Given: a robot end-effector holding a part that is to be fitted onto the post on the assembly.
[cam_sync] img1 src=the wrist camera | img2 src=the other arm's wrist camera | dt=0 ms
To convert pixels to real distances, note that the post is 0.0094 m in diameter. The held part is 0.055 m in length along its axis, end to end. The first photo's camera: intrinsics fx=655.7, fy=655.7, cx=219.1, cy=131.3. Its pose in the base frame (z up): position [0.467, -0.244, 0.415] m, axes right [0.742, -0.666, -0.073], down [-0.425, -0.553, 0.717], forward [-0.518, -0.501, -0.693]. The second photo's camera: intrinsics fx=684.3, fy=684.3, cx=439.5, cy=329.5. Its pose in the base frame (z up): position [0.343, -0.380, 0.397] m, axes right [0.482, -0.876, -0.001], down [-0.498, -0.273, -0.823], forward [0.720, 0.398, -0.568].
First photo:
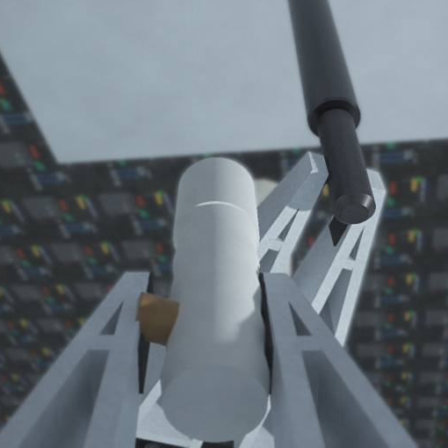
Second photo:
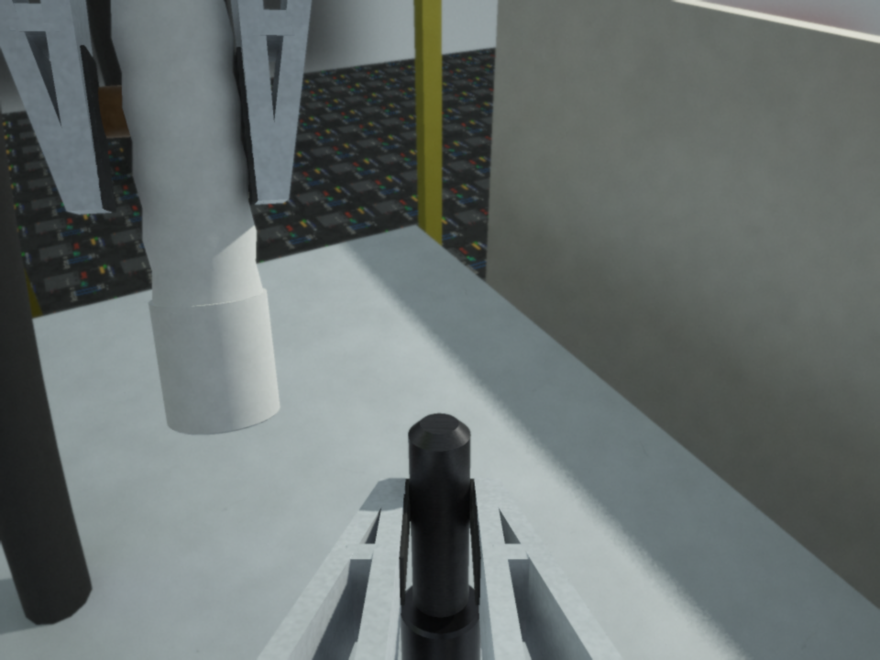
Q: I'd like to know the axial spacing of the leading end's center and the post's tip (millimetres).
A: 2.7
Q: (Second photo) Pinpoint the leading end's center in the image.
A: (224, 415)
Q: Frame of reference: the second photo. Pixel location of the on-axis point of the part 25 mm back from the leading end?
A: (201, 240)
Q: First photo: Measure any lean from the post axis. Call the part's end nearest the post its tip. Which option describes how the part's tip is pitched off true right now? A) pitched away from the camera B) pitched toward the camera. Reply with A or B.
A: A
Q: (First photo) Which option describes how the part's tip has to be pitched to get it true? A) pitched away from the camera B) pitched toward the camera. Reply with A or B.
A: B
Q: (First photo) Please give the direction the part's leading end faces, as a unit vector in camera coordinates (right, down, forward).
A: [0.00, -0.41, 0.91]
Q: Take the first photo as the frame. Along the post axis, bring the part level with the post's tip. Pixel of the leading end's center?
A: (216, 182)
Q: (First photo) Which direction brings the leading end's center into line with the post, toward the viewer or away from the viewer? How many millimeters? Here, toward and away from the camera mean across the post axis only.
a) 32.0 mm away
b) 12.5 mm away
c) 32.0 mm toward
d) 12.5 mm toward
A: b
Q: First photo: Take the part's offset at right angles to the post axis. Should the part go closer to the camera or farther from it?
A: Farther
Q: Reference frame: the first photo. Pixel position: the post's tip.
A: (355, 214)
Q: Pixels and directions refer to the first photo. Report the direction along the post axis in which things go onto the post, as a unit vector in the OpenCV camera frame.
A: [0.02, -0.58, 0.81]
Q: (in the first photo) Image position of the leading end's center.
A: (216, 190)
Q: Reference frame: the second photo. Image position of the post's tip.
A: (439, 423)
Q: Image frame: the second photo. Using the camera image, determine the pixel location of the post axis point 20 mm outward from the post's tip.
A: (438, 296)
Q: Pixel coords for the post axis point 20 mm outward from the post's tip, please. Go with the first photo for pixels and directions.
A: (371, 286)
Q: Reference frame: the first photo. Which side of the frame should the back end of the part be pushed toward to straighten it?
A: Left
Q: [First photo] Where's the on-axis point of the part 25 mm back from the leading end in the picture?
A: (215, 264)
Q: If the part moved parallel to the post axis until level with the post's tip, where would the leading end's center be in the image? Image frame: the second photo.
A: (227, 431)
